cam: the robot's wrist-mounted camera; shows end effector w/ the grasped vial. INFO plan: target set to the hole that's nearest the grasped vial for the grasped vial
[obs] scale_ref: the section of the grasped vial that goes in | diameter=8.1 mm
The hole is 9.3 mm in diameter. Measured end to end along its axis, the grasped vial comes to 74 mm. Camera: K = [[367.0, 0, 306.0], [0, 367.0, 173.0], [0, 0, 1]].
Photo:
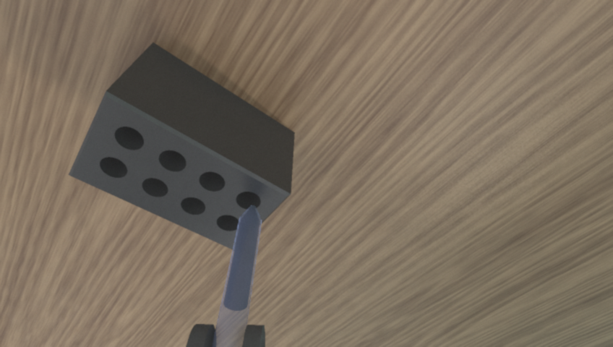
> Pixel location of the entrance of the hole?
(248, 200)
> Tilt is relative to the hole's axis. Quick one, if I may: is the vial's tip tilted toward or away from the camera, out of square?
Away
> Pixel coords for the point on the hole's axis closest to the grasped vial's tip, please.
(247, 203)
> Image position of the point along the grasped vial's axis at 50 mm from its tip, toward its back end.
(230, 333)
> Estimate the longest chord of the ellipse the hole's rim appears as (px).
25 px
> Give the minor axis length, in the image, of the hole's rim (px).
18 px
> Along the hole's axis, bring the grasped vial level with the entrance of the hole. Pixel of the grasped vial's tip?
(253, 204)
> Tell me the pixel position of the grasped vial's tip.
(252, 207)
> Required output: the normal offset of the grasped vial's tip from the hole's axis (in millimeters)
2 mm
